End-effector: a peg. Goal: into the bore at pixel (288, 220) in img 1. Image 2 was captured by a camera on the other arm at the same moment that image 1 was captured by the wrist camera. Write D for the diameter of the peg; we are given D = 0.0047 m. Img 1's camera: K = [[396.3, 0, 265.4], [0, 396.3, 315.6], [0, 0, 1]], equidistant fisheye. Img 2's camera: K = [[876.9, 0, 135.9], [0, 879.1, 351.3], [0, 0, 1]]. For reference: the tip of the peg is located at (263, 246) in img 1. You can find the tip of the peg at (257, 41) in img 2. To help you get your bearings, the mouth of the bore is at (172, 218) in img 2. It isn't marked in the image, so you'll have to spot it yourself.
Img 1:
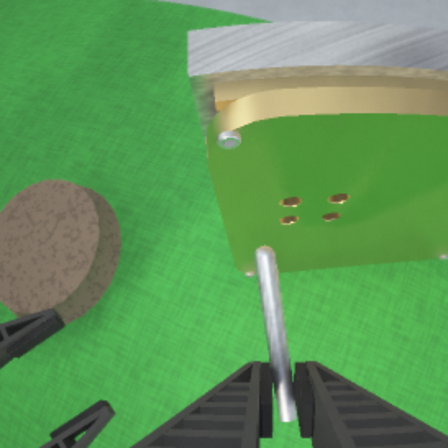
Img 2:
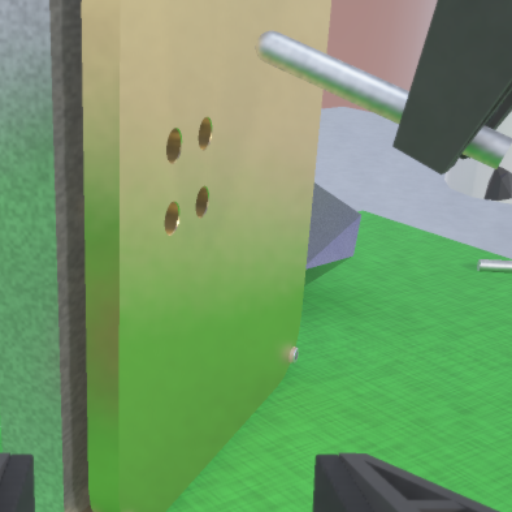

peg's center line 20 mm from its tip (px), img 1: (276, 336)
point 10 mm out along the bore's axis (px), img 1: (293, 251)
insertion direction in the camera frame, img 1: [-0.11, -0.98, 0.14]
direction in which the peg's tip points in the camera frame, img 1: [-0.15, -0.97, -0.20]
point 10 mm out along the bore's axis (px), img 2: (222, 226)
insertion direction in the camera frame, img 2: [-0.88, -0.21, 0.43]
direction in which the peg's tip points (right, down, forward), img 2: [-0.84, -0.48, 0.23]
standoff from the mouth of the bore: 18 mm
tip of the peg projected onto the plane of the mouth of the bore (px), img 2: (151, 34)
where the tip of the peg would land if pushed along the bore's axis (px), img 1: (254, 171)

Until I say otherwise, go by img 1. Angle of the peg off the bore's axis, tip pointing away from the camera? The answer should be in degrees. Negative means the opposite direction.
-20

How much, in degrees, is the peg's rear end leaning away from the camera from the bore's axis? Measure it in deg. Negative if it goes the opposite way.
20

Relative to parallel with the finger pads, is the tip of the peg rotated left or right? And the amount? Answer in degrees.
8° left

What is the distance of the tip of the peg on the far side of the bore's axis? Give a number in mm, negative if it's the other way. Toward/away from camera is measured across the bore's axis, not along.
-33

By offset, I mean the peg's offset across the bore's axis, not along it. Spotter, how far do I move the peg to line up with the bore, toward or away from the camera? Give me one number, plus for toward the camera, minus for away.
-33 mm

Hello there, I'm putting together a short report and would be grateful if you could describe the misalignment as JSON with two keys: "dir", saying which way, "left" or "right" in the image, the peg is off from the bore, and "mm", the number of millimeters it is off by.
{"dir": "left", "mm": 7}

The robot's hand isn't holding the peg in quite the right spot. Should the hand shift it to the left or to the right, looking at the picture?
It should shift it to the right.

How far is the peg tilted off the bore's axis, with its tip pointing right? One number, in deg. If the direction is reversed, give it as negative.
-1

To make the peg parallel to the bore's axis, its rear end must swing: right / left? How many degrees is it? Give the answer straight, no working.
1° left
